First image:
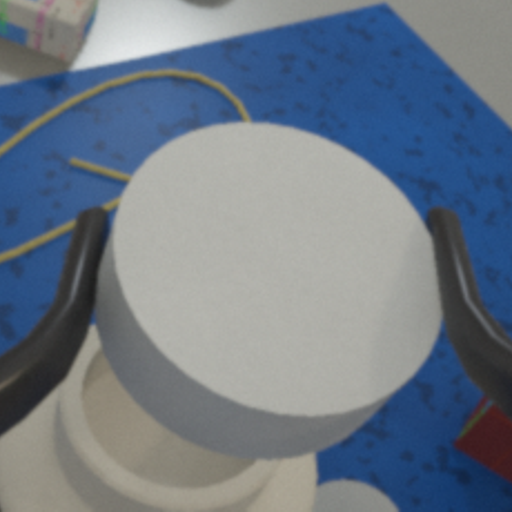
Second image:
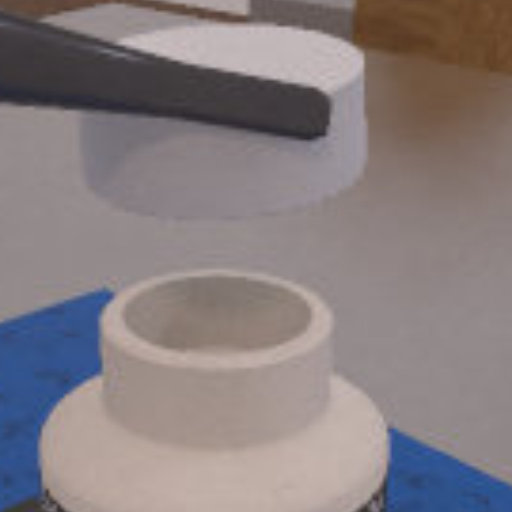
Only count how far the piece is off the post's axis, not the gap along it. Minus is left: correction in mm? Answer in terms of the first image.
-4 mm

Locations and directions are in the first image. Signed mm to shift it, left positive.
4 mm

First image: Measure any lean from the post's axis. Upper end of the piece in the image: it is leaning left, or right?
right

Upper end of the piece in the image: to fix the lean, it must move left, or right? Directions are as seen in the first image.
left

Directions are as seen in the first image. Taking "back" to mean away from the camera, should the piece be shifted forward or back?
forward

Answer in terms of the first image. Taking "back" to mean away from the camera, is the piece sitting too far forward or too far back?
too far back

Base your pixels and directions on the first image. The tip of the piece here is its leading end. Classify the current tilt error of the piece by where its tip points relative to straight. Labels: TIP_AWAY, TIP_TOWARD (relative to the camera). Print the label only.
TIP_AWAY

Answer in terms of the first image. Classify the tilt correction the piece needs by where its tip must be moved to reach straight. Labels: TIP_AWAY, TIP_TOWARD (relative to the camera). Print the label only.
TIP_TOWARD

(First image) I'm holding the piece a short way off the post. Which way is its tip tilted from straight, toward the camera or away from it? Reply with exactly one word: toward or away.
away
